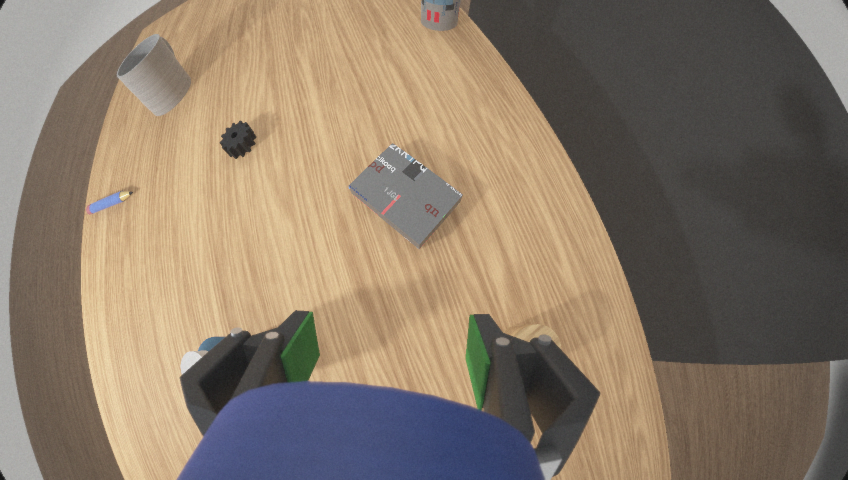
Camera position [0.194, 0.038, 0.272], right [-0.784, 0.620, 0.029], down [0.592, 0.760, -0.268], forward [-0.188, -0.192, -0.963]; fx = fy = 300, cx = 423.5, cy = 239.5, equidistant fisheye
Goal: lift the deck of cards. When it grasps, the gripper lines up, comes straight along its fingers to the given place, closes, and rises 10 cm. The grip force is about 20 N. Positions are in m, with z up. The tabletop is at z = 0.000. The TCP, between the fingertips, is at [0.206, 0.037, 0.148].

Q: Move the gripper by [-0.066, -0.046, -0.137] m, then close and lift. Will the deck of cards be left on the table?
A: Yes

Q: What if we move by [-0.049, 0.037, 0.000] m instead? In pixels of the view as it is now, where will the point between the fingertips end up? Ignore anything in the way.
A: [534, 331]

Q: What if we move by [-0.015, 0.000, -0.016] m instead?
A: [418, 316]

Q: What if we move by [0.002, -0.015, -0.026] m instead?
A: [372, 314]

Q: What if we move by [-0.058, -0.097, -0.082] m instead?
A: [383, 179]

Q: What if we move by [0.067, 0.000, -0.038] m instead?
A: [303, 400]

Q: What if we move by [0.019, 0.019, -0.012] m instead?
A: [387, 393]

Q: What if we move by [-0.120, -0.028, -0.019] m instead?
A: [531, 159]
